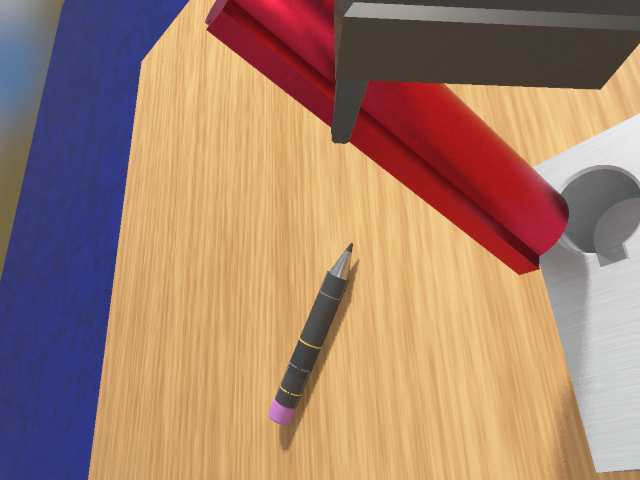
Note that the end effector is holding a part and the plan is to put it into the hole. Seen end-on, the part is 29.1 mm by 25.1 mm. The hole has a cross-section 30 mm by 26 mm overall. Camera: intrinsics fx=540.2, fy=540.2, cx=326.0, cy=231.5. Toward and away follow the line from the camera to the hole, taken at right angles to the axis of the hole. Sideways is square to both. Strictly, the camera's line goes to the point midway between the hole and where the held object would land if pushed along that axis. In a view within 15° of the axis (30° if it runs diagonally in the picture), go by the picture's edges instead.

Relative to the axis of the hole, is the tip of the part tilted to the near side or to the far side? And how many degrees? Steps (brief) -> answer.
If it were straight, the part would be seen about 33° from end-on
It's seen about 47° from end-on
Its back end leans 47 - 33 = 14° to the far side, so its tip points to the near side
So: near side, 14 degrees
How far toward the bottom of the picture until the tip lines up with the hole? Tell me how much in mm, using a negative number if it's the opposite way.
-13.4
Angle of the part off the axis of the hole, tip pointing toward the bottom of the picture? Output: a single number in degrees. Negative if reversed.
9
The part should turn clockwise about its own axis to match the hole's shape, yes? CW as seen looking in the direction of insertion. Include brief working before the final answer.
Across its tip, its midline runs from x=494, y=238 to x=568, y=211
Matched to the hole, that would run from x=494, y=241 to x=568, y=208
So it's rolled about 5° clockwise
So: no
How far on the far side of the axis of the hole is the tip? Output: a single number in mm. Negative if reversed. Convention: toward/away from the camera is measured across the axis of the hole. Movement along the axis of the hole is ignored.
8.4
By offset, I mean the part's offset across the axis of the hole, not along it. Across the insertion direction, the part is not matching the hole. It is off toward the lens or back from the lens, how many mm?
Back from the lens, 8.4 mm.
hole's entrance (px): x=594, y=209
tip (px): x=529, y=225
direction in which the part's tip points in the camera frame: [0.74, 0.49, 0.45]
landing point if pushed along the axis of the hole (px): x=546, y=234
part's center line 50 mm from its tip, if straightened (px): x=424, y=171
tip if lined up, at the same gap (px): x=578, y=199
